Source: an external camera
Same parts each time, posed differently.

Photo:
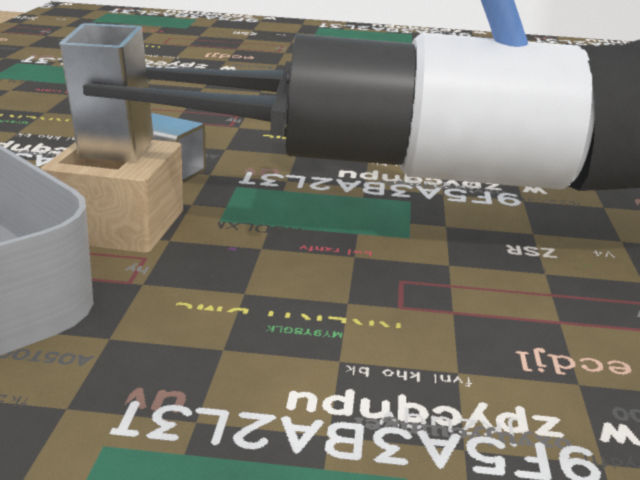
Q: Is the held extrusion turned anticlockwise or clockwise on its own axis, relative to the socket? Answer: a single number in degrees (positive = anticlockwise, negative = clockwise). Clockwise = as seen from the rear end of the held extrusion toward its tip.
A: 2

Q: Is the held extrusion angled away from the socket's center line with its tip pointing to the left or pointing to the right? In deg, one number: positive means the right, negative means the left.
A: 4

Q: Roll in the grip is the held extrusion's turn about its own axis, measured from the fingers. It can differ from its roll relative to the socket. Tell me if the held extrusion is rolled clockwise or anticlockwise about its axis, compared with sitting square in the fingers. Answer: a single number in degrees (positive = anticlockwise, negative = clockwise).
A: -6

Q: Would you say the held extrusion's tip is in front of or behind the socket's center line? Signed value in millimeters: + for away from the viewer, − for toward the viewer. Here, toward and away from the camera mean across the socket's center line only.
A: 5
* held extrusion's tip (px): (116, 146)
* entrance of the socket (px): (100, 155)
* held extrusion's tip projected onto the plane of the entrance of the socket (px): (117, 151)

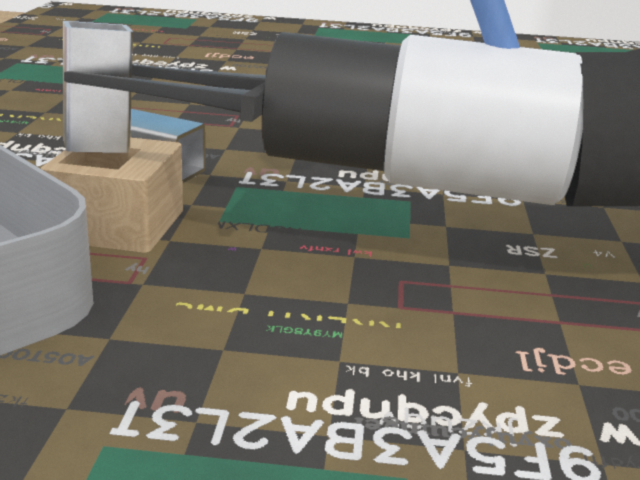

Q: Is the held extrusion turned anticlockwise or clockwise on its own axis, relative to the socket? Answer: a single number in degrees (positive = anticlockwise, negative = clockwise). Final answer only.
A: 28

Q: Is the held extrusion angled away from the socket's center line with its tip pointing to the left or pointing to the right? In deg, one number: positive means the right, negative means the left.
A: -4

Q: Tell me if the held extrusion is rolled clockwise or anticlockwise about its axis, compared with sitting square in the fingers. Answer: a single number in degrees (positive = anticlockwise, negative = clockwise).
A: 28

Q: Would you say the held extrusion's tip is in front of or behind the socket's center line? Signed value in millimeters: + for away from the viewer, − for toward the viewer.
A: 3
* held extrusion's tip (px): (96, 144)
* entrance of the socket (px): (100, 155)
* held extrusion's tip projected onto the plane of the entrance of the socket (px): (96, 153)

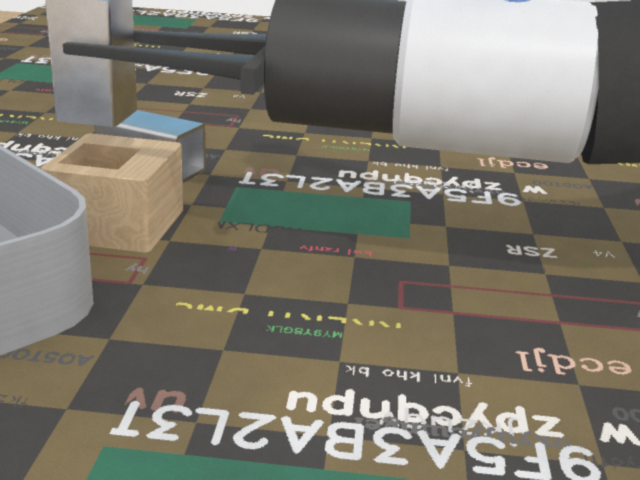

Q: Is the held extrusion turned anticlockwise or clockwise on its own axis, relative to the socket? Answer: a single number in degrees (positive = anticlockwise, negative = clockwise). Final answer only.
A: 0

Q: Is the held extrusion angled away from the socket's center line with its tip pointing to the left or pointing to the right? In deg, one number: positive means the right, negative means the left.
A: 0

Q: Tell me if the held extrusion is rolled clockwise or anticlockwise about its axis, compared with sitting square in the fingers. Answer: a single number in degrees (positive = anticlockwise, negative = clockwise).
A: 0

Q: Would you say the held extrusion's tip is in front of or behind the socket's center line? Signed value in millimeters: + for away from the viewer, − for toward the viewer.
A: 0
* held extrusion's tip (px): (97, 114)
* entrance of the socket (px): (100, 155)
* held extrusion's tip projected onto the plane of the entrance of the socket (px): (100, 155)

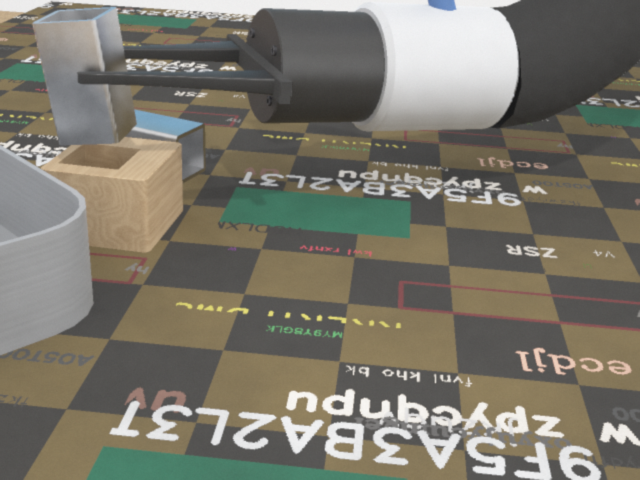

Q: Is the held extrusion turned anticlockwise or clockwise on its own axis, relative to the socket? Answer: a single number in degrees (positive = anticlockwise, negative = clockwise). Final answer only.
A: 3

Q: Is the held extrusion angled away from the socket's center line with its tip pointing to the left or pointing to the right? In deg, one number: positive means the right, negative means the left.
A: 7

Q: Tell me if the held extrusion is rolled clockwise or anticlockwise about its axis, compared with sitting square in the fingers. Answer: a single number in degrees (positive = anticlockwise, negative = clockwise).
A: -29

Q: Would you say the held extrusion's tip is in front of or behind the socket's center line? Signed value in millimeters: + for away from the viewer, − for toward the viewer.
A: 0
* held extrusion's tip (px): (99, 133)
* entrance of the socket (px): (100, 155)
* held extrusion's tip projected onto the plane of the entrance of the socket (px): (100, 155)

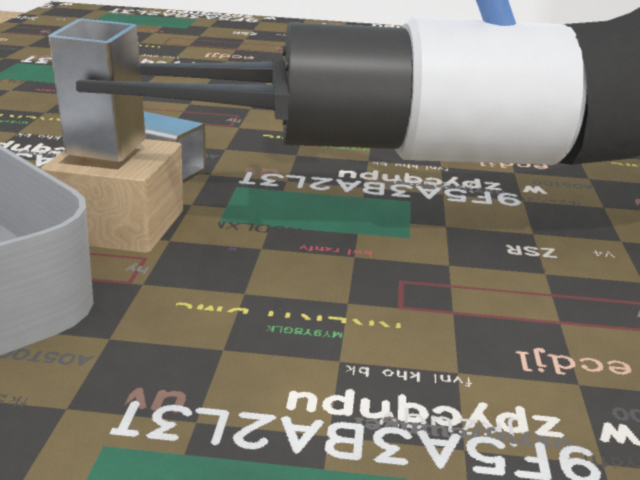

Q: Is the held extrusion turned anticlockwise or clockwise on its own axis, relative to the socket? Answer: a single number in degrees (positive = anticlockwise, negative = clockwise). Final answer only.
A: -4

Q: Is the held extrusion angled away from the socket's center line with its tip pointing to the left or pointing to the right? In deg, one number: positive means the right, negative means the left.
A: 2

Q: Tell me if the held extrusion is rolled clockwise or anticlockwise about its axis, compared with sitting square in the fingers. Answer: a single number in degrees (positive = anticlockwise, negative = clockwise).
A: -18

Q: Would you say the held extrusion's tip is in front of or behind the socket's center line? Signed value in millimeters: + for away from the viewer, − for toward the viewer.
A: -1
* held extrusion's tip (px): (106, 145)
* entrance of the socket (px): (100, 155)
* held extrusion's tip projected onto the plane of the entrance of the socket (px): (107, 156)

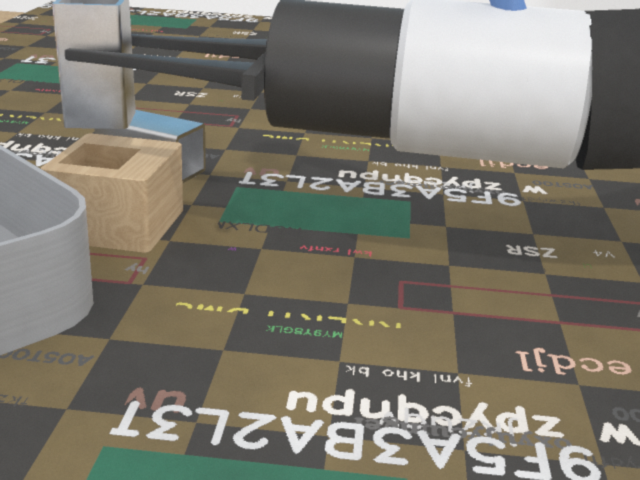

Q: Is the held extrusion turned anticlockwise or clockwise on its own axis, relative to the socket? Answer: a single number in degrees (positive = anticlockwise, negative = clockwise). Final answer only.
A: 13

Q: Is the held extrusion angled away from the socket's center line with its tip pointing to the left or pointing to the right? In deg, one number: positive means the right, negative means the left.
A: 1

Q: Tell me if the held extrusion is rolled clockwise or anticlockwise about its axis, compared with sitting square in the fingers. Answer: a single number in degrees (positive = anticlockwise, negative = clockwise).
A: 13

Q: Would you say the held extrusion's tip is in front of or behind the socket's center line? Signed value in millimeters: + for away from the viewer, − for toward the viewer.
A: 4
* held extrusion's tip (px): (100, 119)
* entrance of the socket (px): (100, 155)
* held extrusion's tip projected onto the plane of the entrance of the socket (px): (103, 152)

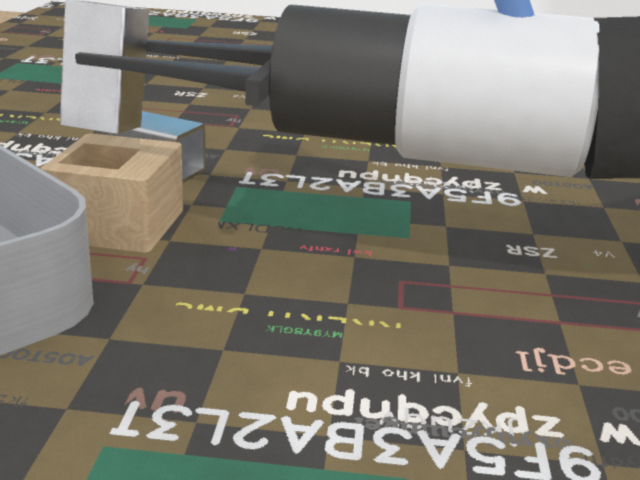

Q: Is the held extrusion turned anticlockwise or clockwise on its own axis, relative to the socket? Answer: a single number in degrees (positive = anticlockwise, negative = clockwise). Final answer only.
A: -2

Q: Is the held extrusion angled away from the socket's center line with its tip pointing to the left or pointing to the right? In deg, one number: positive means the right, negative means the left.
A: -7

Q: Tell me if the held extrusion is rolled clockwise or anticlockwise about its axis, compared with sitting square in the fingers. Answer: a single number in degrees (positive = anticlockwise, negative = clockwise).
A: 0

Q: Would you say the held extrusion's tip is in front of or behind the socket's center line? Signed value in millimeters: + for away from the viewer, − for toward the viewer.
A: 1
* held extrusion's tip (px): (101, 125)
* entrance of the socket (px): (100, 155)
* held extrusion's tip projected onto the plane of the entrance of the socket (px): (103, 154)
